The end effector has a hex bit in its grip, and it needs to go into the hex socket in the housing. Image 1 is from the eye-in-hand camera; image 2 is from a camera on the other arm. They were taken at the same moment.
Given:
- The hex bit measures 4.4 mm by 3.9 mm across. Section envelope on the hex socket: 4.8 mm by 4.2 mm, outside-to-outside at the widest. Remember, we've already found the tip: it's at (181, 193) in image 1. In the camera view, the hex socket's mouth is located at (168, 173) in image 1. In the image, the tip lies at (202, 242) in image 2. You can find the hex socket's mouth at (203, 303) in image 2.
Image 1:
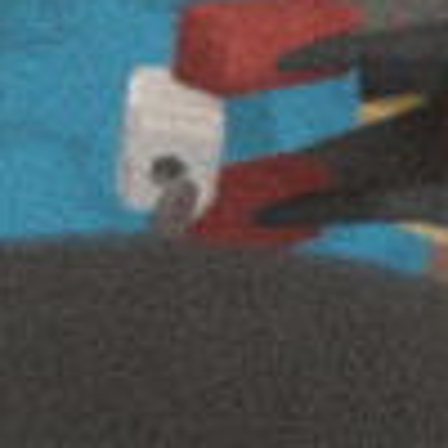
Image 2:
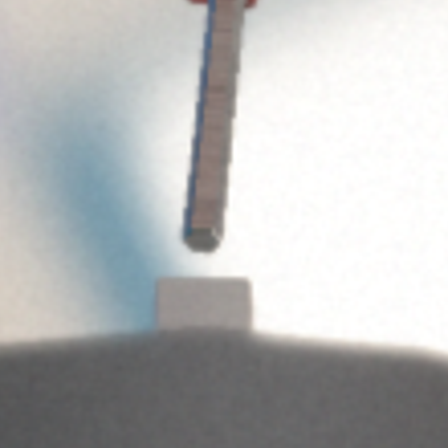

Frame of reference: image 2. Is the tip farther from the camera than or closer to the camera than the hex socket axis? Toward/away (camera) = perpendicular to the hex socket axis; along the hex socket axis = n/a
Closer
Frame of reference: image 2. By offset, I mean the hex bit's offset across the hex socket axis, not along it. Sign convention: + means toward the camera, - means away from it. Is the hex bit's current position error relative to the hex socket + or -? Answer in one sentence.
The error is +.
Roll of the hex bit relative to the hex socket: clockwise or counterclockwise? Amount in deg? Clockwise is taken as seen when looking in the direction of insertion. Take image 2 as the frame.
Unclear from this view: probably between 19° clockwise and 9° counterclockwise. A closer look or another angle would help.
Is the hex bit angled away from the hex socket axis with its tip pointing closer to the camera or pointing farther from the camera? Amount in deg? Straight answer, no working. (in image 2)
Closer, 5°
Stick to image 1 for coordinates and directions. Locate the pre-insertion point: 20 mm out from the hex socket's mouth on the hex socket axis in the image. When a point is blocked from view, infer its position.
(163, 232)
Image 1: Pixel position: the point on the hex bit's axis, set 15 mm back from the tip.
(167, 227)
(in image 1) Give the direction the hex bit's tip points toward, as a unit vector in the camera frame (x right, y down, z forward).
[0.12, -0.07, 0.99]
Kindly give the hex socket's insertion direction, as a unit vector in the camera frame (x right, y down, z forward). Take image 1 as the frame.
[0.04, -0.16, 0.99]
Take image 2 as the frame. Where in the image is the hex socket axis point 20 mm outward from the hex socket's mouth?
(203, 147)
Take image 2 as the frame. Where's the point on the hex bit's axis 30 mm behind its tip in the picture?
(222, 46)
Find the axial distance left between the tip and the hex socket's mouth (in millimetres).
6.2 mm
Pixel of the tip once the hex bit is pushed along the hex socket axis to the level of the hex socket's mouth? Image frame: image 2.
(202, 294)
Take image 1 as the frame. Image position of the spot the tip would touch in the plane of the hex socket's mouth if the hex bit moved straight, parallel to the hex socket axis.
(182, 176)
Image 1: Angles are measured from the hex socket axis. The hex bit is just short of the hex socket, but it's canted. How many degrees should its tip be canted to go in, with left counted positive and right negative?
+5°
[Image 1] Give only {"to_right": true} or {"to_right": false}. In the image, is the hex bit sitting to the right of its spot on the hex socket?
{"to_right": true}
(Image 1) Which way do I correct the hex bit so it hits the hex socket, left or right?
left
